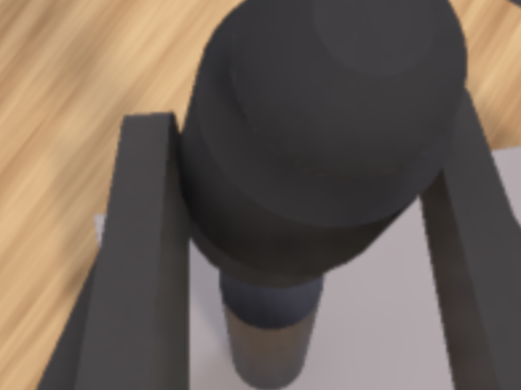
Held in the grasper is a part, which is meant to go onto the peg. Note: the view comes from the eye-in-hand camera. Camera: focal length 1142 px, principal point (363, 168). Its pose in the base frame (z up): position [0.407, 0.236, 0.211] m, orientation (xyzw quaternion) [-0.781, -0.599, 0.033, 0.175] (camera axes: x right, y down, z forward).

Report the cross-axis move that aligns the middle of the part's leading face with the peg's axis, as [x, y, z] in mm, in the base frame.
[1.7, -0.4, 0.0]
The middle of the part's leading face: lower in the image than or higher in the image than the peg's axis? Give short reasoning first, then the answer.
Leading end at (272, 197), peg at (271, 277)
Gap along the axis ≈ 26.6 mm
Pushed straight on, it lands at (270, 262)
Its miss has a component of 15.0 px toward the top of the picture
Scale that way ≈ 8.64 px/mm
Offset = 15.0 / 8.64 = 1.7 mm
Answer: Higher
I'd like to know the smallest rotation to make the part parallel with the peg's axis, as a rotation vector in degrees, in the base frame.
[9, -2, 0]
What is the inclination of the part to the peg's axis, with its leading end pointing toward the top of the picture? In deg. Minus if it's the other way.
-1
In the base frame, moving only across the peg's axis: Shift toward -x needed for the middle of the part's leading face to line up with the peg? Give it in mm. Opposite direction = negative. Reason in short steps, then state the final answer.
Move to the right ≈ 0.1 mm, along [0.28, 0.96, 0.08]
Move toward the bottom of the picture ≈ 1.7 mm, along [0.96, -0.28, -0.01]
x: 0.1 × 0.28 + 1.7 × 0.96 = 1.7 mm
Answer: -1.7
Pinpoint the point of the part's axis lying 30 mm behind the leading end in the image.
(344, 71)
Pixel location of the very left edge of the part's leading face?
(178, 191)
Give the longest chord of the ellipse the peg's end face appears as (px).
106 px
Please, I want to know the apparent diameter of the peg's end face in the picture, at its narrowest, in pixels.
103 px
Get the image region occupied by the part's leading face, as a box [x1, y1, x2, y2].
[178, 110, 362, 289]
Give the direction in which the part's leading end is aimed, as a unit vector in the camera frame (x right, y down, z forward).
[-0.23, 0.31, 0.92]
